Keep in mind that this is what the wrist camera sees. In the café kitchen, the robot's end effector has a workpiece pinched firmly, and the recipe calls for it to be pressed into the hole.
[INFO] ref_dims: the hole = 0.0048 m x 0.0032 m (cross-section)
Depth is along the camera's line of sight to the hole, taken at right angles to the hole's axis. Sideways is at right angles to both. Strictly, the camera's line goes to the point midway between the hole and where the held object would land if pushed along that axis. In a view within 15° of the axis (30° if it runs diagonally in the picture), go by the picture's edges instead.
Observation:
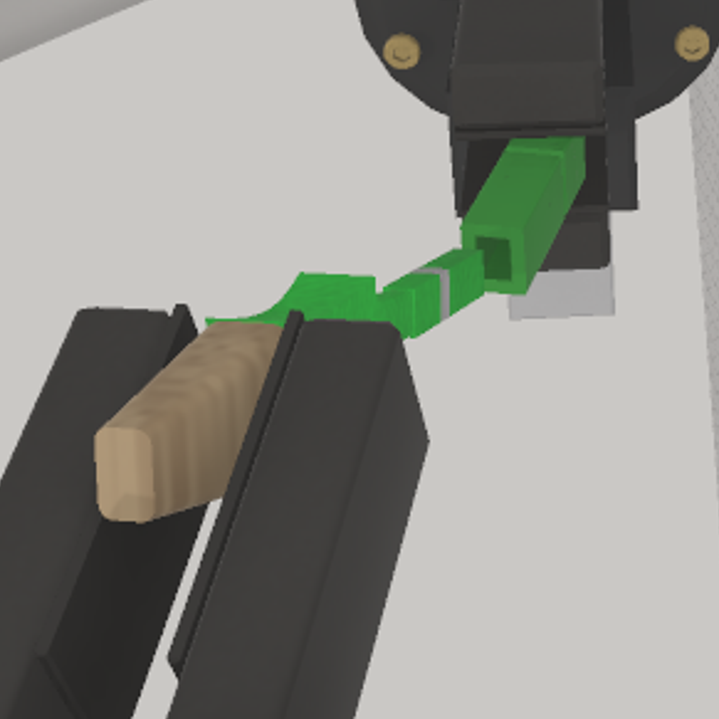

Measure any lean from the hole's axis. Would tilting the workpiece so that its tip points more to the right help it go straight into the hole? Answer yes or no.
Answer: no
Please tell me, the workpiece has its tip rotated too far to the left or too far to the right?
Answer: Too far to the right.
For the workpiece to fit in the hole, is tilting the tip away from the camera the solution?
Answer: No
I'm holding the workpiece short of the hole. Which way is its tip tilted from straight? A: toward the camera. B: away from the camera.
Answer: B
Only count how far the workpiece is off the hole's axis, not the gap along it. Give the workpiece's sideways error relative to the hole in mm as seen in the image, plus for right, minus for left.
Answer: -1.4 mm
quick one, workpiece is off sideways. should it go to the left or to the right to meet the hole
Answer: to the right
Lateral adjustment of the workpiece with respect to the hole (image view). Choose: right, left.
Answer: Right
